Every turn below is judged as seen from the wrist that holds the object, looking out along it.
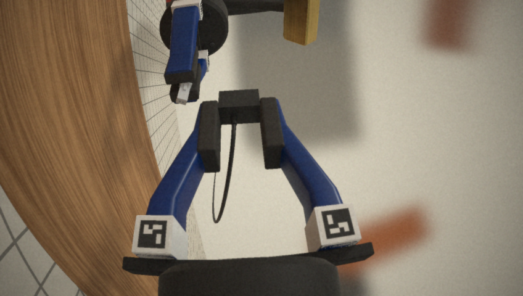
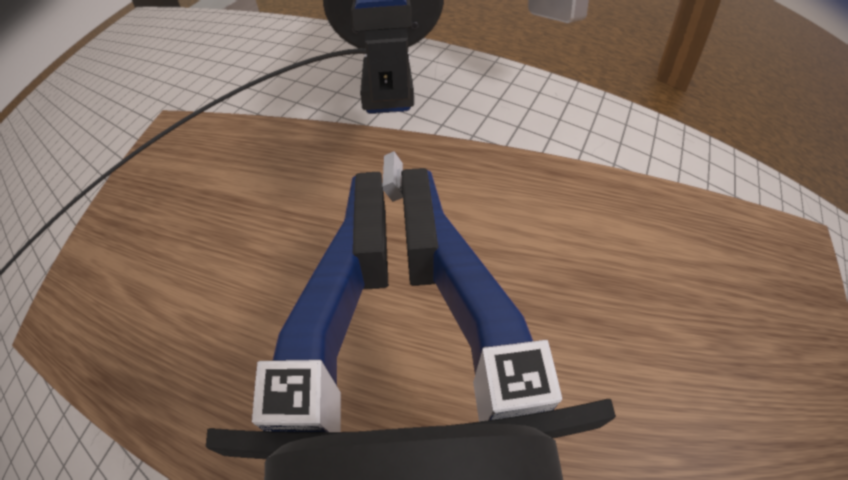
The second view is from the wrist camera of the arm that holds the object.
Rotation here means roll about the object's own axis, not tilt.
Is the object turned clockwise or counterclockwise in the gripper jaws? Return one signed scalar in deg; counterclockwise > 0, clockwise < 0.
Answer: +26
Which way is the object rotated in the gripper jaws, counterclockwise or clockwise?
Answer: counterclockwise
